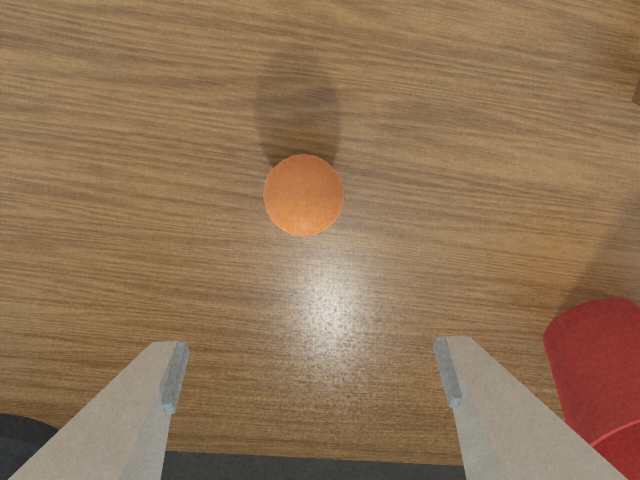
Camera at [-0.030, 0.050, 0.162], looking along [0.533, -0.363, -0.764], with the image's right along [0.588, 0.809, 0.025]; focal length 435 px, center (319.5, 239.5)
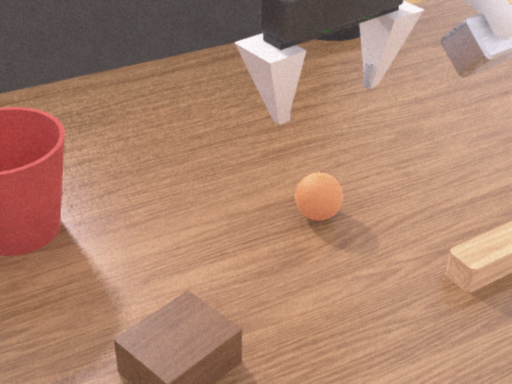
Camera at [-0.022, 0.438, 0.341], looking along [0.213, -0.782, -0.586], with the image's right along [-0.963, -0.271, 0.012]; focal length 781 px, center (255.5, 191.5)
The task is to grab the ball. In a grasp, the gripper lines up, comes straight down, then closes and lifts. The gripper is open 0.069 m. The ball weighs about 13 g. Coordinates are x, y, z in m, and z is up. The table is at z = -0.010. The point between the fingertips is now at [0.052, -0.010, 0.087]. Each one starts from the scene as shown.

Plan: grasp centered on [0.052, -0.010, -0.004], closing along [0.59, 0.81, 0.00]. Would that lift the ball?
Yes.

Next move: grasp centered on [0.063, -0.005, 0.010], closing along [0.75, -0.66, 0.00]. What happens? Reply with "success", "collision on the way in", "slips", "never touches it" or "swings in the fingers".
slips

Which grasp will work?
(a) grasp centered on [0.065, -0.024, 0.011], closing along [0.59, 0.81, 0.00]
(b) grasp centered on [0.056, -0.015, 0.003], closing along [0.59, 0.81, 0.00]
(b)

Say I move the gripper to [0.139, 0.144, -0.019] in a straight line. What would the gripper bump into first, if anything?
The table

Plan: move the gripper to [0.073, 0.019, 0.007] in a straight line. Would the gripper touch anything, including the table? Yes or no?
Yes
